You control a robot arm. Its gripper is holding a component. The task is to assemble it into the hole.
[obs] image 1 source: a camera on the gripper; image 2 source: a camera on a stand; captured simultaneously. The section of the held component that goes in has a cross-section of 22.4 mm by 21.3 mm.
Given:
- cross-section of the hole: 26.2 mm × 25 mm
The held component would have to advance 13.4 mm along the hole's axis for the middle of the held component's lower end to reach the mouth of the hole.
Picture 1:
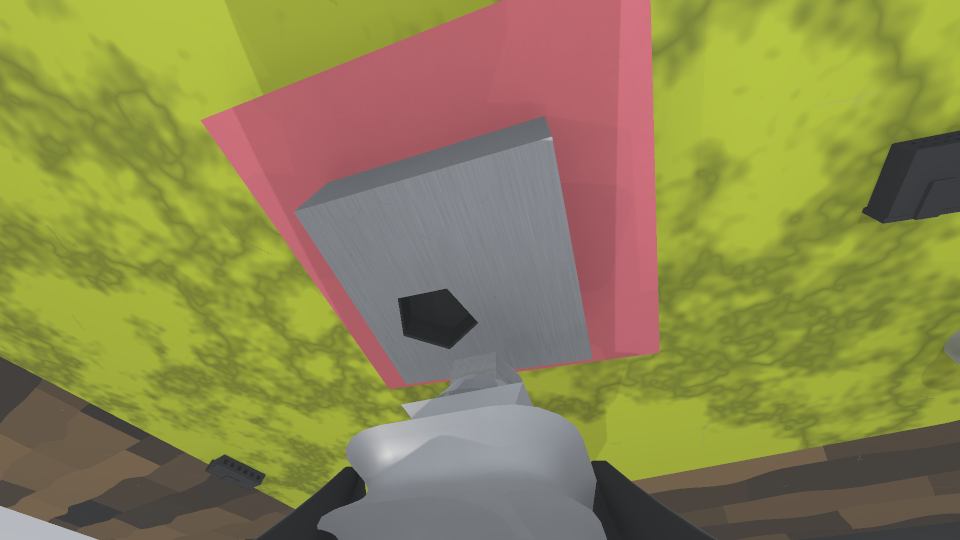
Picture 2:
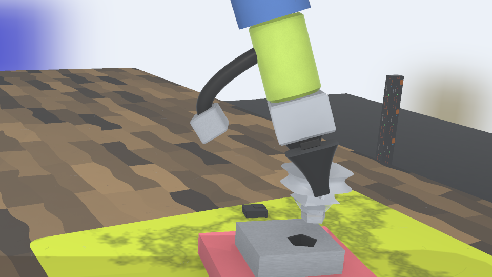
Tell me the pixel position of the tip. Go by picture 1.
(484, 375)

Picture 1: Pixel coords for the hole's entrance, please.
(435, 320)

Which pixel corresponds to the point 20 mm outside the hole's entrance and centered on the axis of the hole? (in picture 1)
(423, 367)

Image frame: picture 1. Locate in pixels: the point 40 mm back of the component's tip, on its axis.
(479, 519)

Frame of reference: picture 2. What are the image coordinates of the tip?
(313, 219)

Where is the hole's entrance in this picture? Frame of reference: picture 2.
(302, 240)

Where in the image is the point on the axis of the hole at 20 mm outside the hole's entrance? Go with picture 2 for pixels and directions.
(304, 219)

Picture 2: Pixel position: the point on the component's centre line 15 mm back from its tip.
(314, 204)

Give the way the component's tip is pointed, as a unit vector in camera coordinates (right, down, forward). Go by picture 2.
[-0.04, 0.97, 0.23]

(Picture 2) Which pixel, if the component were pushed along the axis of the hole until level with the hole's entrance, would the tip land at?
(311, 233)

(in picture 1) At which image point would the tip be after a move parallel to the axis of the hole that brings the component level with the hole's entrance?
(486, 343)

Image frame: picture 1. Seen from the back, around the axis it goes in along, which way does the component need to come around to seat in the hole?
Clockwise

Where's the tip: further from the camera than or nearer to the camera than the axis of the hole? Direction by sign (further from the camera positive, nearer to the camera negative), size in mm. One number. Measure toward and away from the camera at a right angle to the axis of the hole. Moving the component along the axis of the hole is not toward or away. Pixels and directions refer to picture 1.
7.4

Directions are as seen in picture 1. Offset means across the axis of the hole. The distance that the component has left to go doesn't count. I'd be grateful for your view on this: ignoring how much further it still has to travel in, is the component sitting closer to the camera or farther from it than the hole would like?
farther

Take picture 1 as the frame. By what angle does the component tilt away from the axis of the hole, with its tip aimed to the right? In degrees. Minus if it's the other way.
-1

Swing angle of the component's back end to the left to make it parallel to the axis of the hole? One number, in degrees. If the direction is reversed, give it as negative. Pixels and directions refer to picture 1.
1

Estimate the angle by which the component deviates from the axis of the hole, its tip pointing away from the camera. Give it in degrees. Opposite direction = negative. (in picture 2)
-1

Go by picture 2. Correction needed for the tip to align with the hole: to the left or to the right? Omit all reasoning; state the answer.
left

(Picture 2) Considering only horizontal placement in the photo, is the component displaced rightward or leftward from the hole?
It's displaced rightward.
